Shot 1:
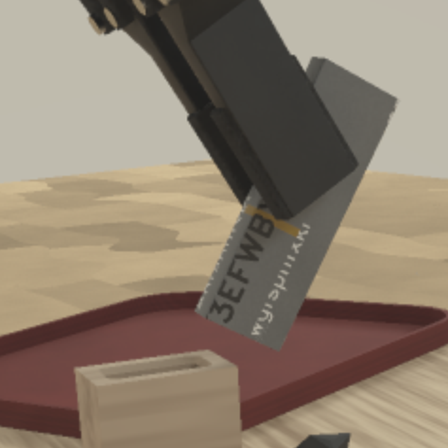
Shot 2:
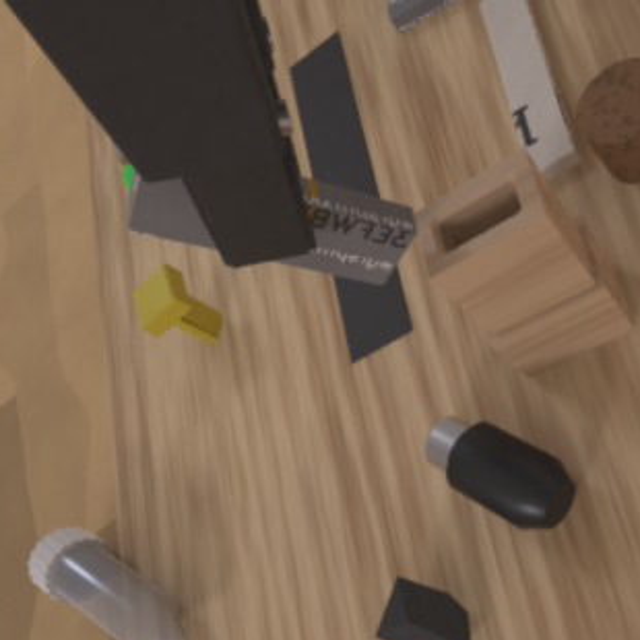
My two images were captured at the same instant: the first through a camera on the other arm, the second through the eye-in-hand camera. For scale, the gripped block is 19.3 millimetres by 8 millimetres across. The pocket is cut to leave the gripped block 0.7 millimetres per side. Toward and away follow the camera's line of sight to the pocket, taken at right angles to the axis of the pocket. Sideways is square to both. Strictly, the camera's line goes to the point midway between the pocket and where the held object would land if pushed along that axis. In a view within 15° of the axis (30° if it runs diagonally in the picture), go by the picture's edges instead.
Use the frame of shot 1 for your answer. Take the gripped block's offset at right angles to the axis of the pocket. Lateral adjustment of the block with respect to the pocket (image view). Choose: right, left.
Left
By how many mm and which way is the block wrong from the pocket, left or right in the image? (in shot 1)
18.4 mm right
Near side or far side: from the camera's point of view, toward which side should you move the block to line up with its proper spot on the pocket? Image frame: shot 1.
Near side
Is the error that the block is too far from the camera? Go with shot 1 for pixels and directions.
Yes
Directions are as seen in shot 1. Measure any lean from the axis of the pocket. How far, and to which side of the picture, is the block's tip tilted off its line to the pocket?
29° to the left
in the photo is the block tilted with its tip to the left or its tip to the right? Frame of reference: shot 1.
left
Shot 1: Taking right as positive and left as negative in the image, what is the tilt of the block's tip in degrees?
-29°
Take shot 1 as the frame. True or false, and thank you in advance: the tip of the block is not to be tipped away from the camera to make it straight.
False
